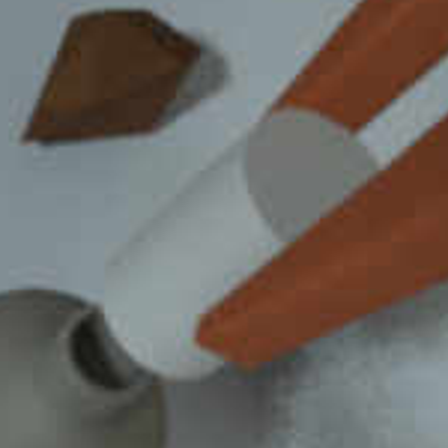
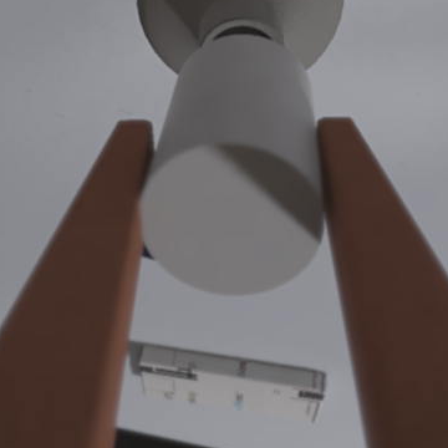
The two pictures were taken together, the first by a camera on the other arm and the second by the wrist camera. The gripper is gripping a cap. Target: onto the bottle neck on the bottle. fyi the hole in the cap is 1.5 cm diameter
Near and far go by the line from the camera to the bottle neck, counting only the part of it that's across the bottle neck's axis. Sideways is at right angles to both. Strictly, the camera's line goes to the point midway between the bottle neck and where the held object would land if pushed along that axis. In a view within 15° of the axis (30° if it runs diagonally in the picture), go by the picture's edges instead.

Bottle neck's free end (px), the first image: [109, 350]
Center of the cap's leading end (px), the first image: [167, 308]
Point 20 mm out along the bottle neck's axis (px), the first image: [180, 285]
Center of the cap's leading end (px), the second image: [243, 98]
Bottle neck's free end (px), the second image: [241, 58]
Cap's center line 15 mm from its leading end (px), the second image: [237, 153]
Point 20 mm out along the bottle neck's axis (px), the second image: [244, 129]
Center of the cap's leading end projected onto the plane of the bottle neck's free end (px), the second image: [241, 51]
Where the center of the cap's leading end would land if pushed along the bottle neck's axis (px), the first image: [118, 353]
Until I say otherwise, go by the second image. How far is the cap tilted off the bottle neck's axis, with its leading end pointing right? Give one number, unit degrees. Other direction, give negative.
3
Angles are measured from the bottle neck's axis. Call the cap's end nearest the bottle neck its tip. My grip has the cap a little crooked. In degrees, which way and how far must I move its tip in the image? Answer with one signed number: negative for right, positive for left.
3°
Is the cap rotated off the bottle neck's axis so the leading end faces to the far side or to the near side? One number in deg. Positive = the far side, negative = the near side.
5
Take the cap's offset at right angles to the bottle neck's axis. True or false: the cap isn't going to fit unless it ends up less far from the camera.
False
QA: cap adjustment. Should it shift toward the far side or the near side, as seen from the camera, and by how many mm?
Far side, 1.2 mm
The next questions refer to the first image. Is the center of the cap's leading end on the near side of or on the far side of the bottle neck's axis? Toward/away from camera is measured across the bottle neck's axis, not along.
Far side
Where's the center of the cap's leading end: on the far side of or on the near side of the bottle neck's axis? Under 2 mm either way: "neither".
neither
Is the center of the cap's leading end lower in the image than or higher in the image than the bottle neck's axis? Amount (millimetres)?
1.0 mm lower
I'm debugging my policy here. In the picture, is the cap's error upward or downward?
Downward
